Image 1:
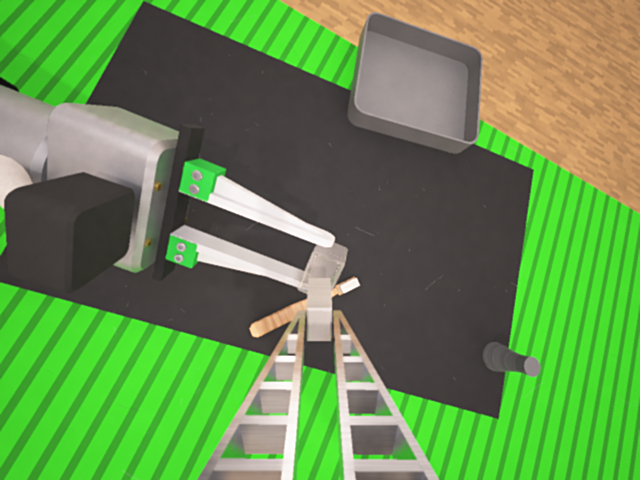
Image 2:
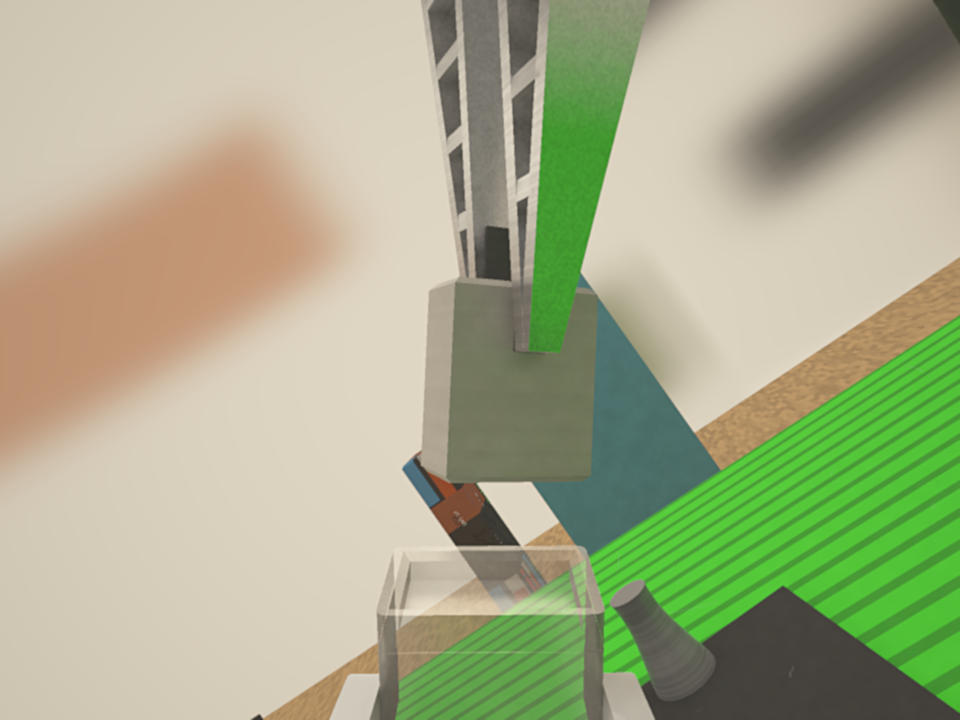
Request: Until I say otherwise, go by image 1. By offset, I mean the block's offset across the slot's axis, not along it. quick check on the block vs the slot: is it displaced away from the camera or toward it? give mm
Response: away from the camera, 2.2 mm
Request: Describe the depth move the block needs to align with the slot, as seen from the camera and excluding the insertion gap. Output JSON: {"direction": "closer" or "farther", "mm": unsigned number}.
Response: {"direction": "closer", "mm": 2.2}
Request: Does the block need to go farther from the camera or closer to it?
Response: Closer to the camera, by 2.2 mm.
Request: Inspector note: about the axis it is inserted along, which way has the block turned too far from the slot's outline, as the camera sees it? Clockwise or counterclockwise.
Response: counterclockwise
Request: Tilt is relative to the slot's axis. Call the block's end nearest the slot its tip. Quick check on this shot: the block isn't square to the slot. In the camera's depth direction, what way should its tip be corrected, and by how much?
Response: Away from the camera, 4.0°
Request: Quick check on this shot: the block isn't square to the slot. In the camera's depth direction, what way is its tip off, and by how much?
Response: Toward the camera, 4.0°
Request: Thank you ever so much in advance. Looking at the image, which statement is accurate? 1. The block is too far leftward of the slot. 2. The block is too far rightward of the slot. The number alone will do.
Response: 2
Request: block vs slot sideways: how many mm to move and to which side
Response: 2.4 mm, left
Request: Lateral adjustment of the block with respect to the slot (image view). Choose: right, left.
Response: Left
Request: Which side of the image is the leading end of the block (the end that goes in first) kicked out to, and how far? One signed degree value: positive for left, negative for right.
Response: 10.8°
